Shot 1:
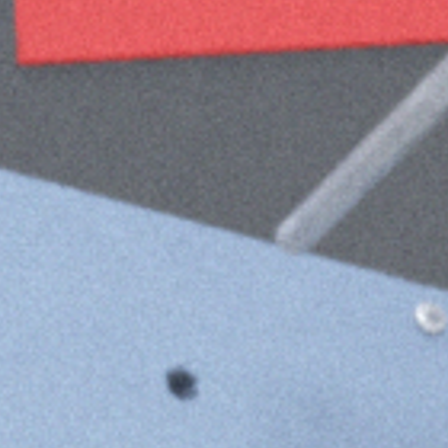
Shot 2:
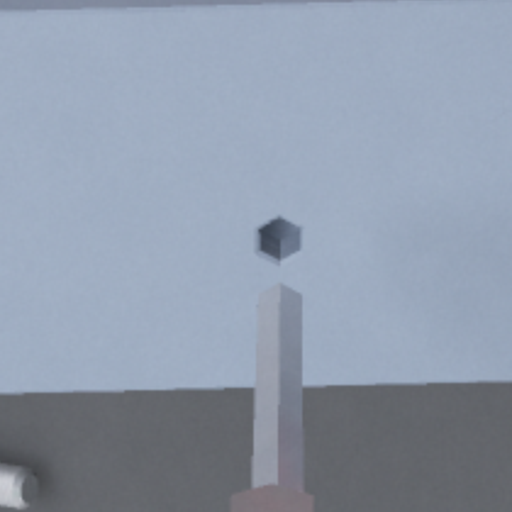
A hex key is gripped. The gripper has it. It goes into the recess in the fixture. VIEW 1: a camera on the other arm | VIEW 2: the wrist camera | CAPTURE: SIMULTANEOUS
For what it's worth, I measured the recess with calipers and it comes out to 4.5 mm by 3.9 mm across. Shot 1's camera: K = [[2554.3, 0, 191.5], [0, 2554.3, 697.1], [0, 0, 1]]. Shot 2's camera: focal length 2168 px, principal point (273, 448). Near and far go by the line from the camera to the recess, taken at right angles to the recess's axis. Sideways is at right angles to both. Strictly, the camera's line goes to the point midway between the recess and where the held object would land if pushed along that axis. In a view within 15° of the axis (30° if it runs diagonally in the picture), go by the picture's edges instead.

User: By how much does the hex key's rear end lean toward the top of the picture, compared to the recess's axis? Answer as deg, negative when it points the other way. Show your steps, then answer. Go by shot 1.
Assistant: Tip at (289, 242)
30 mm back along its center line: (440, 92)
If it were straight, that would be at (441, 100)
The difference has a component of 7.2 px toward the top of the picture
At about 9.89 px/mm, that's 7.2 / 9.89 = 0.7 mm
Its rear end leans asin(0.7 / 30) = 1° that way, so its tip points toward the bottom of the picture
So: 1
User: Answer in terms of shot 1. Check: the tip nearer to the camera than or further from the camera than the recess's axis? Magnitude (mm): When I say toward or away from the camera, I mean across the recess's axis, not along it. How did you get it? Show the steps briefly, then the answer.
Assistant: Shot 1: tip at (289, 242), recess at (184, 383)
Shot 2: tip at (279, 304), recess at (280, 241)
Let g be the gap along the axis, d the offset away from shot 1's camera, and s the offset downward in shot 1
s ≈ -3.7 mm
In shot 1 it looks 19.1 mm out along the axis: 0.65 g + 0.76 d + 0.01 s = 19.1
In shot 2 it looks 5.2 mm out along the axis: 0.43 g - 0.69 d + 0.58 s = 5.2
Solving: g = 24.2 mm, d = 4.5 mm
So: Further, 4.5 mm
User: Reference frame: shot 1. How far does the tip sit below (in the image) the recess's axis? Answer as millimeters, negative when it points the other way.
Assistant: -3.7
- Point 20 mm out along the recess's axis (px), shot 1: (271, 305)
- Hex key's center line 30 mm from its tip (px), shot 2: (277, 484)
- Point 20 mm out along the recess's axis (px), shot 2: (280, 340)
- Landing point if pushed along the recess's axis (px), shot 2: (279, 185)
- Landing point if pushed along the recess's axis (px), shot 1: (184, 341)
